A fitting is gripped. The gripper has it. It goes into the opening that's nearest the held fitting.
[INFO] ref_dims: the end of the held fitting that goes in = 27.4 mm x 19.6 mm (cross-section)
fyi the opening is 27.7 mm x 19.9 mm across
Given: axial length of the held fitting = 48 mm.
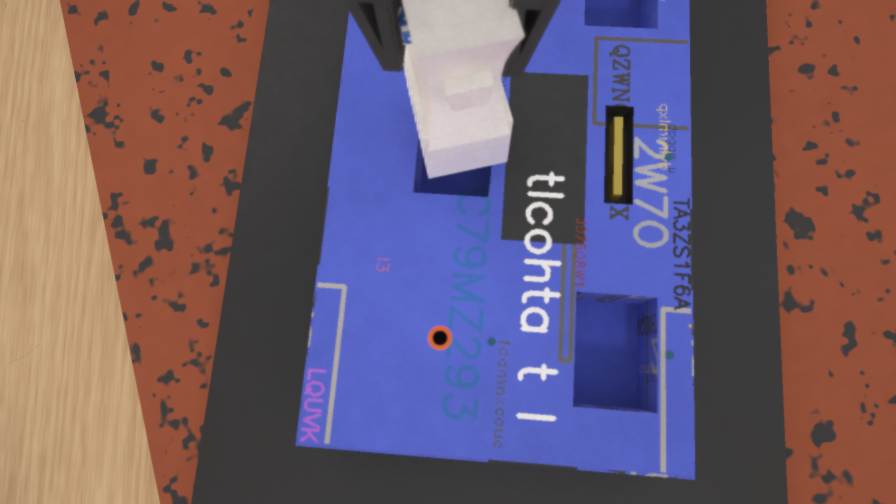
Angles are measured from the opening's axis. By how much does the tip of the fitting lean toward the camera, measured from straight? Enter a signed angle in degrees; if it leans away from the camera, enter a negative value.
7°

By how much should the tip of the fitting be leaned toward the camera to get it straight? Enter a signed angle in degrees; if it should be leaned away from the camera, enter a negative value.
-7°

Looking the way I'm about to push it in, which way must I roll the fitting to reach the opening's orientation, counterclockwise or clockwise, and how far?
Clockwise, 17°.

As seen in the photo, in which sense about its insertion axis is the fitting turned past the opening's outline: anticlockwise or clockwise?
anticlockwise

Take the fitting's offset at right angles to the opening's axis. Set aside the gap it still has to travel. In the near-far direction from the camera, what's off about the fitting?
It's too far from the camera.

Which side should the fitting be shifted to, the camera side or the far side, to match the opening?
The camera side, 2.6 mm.

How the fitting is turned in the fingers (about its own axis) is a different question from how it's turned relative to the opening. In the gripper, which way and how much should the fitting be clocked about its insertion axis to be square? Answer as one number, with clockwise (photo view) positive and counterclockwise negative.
17°
